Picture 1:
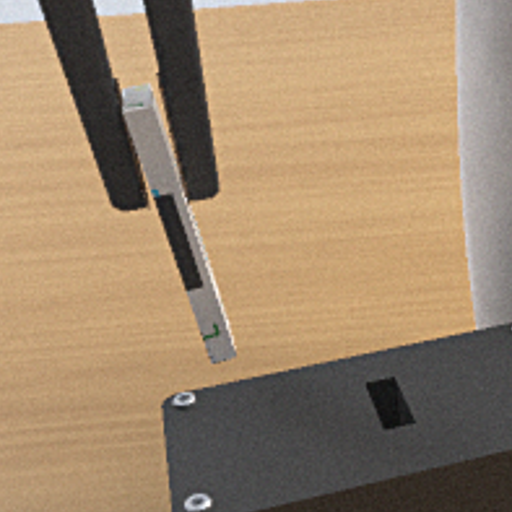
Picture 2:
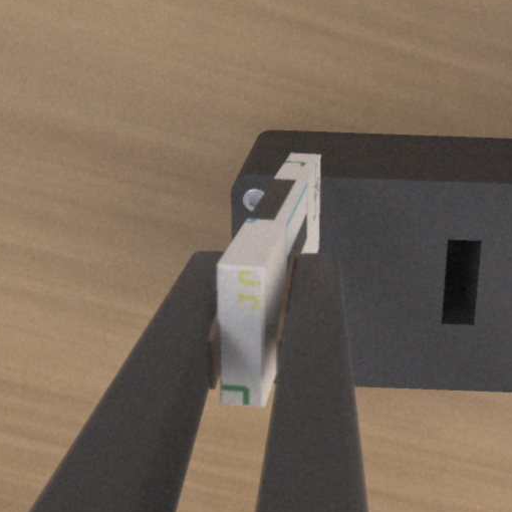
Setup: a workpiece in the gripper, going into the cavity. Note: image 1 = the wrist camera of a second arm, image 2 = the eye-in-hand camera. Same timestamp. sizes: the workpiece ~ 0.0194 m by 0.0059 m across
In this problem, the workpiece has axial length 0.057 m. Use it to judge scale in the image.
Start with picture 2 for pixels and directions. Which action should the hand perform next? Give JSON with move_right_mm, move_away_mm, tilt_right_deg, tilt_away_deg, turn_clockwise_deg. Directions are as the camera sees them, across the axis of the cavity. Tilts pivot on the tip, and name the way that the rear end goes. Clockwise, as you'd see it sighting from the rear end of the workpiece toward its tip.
{"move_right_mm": 31.6, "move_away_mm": 26.4, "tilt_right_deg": 3, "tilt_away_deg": 3, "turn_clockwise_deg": 0}
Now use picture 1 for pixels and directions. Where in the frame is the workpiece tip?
[220, 343]
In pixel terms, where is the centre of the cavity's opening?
[389, 402]
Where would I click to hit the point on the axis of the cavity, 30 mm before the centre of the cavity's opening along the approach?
[372, 287]
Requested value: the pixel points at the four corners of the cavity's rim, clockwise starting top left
[364, 383], [394, 376], [416, 423], [383, 430]
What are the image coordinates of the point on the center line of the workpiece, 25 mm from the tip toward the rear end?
[187, 245]
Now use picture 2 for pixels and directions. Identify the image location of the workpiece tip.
[305, 200]
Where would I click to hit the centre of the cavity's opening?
[461, 283]
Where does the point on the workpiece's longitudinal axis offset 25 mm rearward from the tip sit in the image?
[284, 245]
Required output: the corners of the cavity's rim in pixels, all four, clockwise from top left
[447, 239], [481, 240], [474, 325], [441, 324]
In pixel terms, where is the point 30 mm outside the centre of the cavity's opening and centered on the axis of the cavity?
[481, 358]
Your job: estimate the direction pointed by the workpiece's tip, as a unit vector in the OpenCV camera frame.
[0.08, -0.24, 0.97]
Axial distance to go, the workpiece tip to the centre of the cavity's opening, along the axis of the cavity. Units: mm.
11.4 mm
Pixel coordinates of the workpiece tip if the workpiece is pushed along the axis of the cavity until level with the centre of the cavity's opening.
[309, 181]
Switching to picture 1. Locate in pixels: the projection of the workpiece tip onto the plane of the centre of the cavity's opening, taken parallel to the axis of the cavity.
[231, 384]
